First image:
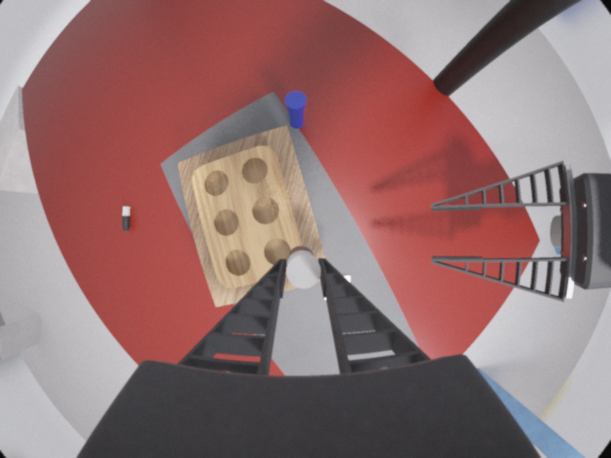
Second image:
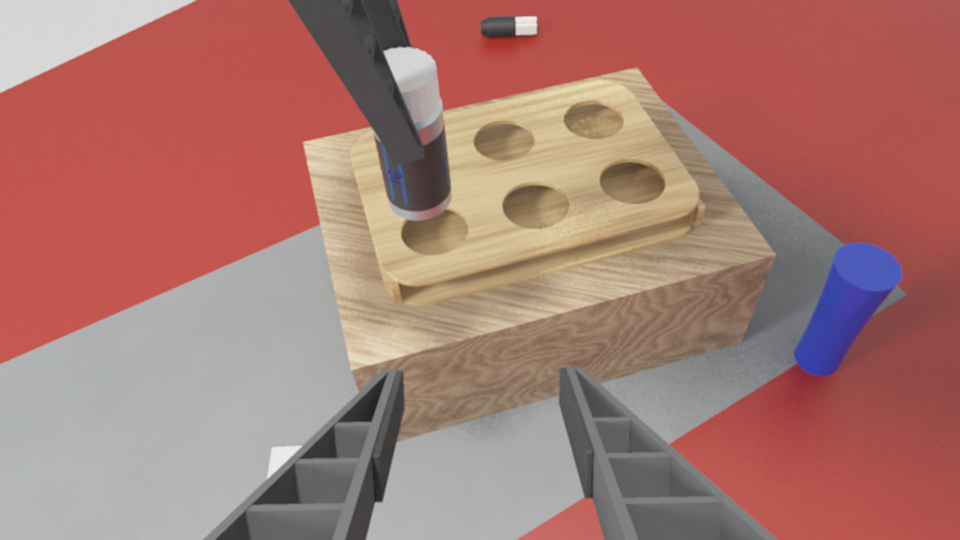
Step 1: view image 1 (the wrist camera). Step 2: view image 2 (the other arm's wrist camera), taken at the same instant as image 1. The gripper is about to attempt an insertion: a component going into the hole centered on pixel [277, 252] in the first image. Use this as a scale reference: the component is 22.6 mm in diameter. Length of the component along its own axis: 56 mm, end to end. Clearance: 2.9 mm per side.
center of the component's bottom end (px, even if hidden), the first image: (300, 258)
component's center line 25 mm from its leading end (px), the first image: (301, 263)
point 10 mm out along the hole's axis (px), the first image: (276, 253)
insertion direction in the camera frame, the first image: [0.00, -0.02, 1.00]
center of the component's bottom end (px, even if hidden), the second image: (420, 200)
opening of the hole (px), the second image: (434, 229)
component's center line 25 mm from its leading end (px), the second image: (412, 147)
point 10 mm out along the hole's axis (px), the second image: (432, 212)
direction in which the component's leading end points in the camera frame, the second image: [0.05, 0.61, 0.79]
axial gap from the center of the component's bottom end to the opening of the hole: 41.3 mm
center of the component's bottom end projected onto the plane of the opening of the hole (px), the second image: (432, 274)
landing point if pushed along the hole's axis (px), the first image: (300, 252)
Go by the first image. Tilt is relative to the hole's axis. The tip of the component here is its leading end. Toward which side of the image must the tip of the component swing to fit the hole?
Right
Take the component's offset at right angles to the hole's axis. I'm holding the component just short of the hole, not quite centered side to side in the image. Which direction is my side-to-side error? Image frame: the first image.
Rightward.
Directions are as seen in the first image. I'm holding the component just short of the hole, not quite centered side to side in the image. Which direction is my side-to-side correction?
Leftward.
